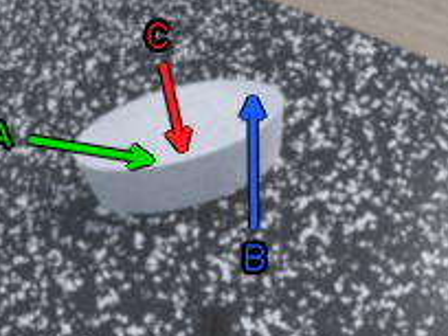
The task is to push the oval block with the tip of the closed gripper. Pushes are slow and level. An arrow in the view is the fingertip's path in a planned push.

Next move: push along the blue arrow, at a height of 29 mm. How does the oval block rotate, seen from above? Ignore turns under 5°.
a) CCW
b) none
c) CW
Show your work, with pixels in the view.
The push goes from (253, 227) to (252, 99).
In the view, it goes mostly up.
The center of mass is at (183, 147). Projected to the push's height, it's at (181, 139).
The push's line passes right of the center of mass.
Pushing up, right of the center of mass, turns it counterclockwise.
Answer: a
